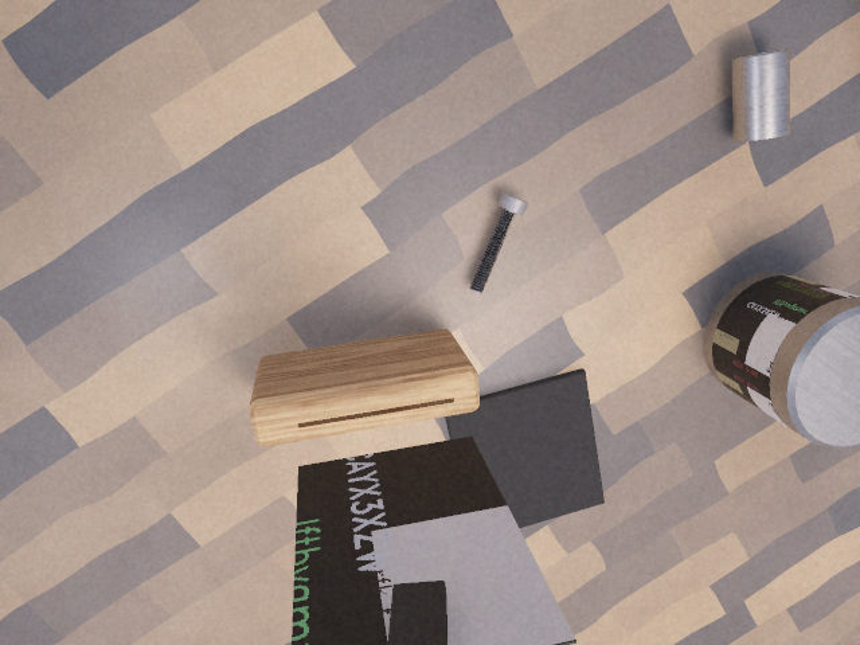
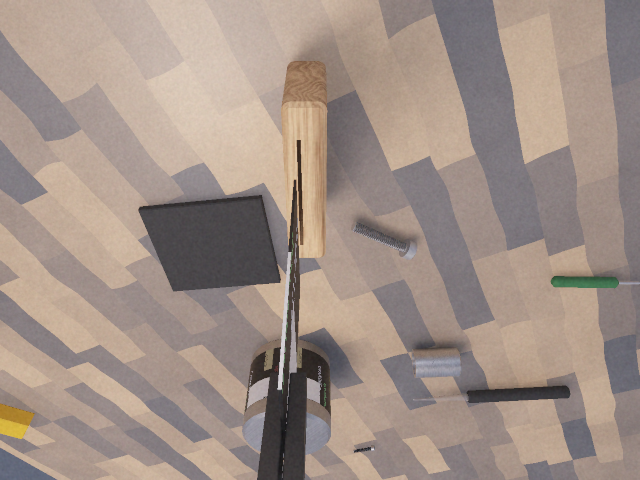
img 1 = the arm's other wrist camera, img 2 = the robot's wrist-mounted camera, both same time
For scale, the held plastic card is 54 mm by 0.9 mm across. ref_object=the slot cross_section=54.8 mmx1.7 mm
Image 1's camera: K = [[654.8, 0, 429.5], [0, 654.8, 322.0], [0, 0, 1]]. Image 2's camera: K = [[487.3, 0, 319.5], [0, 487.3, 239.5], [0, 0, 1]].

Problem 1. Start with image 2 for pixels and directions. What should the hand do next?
It's lined up and straight, so slide it straight in.
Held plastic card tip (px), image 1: [386, 451]
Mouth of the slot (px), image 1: [377, 412]
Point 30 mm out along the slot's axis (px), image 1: [386, 453]
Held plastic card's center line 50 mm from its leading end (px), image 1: [409, 552]
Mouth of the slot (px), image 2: [300, 196]
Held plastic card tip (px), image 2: [297, 237]
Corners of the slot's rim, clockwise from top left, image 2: [296, 141], [300, 141], [303, 243], [300, 243]
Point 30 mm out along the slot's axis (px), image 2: [298, 240]
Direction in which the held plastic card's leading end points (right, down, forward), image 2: [0.00, -0.63, 0.77]
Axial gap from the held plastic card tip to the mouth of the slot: 28.2 mm
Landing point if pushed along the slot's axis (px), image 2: [299, 197]
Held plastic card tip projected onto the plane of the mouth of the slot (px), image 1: [378, 413]
